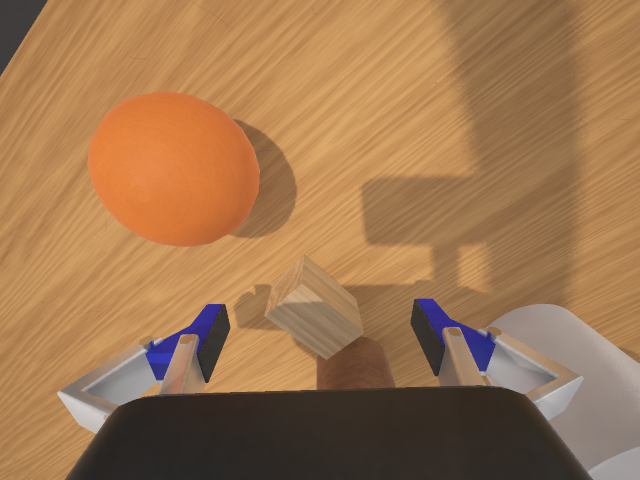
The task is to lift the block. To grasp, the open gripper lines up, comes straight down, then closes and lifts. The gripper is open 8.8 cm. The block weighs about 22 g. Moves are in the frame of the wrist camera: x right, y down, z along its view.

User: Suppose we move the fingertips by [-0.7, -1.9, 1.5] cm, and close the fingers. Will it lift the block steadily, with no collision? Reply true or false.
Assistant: false

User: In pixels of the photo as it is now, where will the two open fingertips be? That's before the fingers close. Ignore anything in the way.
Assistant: [225, 271] and [389, 267]

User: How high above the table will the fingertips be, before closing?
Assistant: 1.3 cm

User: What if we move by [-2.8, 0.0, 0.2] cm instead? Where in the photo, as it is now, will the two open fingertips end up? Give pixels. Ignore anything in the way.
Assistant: [172, 314] and [352, 309]

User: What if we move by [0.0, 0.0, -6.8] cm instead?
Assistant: [113, 411] and [526, 399]
